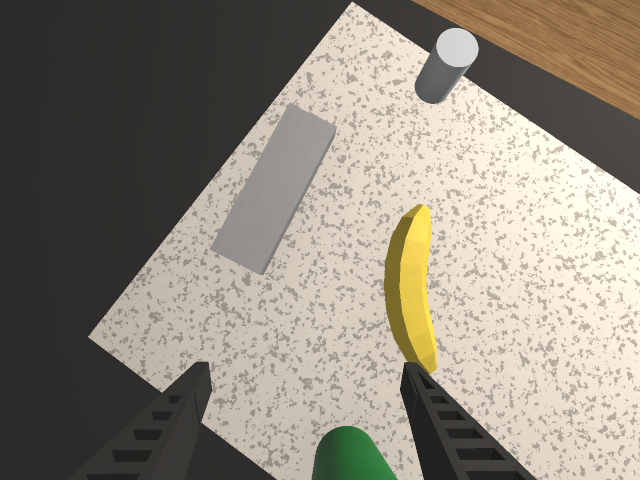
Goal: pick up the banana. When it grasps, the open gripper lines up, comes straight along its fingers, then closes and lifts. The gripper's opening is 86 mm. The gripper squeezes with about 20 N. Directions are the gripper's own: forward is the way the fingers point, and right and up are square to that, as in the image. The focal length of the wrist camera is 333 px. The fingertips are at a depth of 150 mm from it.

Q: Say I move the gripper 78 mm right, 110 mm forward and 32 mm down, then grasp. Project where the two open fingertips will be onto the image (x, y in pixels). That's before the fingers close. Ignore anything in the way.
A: (352, 300) and (459, 301)

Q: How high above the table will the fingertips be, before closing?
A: 16 mm

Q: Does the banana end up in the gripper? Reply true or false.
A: true
